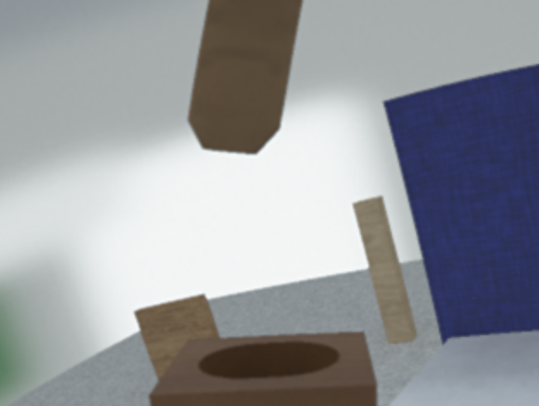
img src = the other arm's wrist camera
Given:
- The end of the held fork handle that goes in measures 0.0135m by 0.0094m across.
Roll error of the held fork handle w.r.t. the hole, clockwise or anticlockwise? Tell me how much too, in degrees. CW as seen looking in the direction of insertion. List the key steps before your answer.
Across its leading end, its midline runs from (202, 149) to (257, 155)
Matched to the hole, that would run from (202, 149) to (257, 154)
So it's rolled about 2° anticlockwise
=> 2° anticlockwise
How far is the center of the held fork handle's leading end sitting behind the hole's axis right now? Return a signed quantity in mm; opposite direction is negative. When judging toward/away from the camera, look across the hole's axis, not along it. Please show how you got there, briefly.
Leading end at (229, 152), hole at (268, 358)
Gap along the axis ≈ 30.6 mm
Pushed straight in, it lands at (242, 356)
Its miss has a component of 4.6 px away from the viewer
Scale that way ≈ 1.98 px/mm
Offset = 4.6 / 1.98 = 2.3 mm
=> 2.3
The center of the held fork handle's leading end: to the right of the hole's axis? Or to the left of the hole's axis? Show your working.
Leading end at (229, 152), hole at (268, 358)
Gap along the axis ≈ 30.6 mm
Pushed straight in, it lands at (242, 356)
Its miss has a component of 25.8 px to the left
Scale that way ≈ 6.61 px/mm
Offset = 25.8 / 6.61 = 3.9 mm
=> Left
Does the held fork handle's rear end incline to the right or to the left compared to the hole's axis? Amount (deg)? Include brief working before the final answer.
Leading end at (229, 152)
20 mm back along its center line: (251, 20)
If it were straight, that would be at (226, 18)
The difference has a component of 25.1 px to the right
At about 7.08 px/mm, that's 25.1 / 7.08 = 3.5 mm
Its rear end leans asin(3.5 / 20) = 10° that way, so its leading end points to the left
=> 10° right
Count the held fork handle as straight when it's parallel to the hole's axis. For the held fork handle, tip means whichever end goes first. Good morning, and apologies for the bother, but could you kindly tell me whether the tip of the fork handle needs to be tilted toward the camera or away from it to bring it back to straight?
Away
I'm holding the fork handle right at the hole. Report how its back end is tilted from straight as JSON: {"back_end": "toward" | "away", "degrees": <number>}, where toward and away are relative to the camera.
{"back_end": "away", "degrees": 3}
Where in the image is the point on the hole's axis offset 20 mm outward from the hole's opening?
(260, 224)
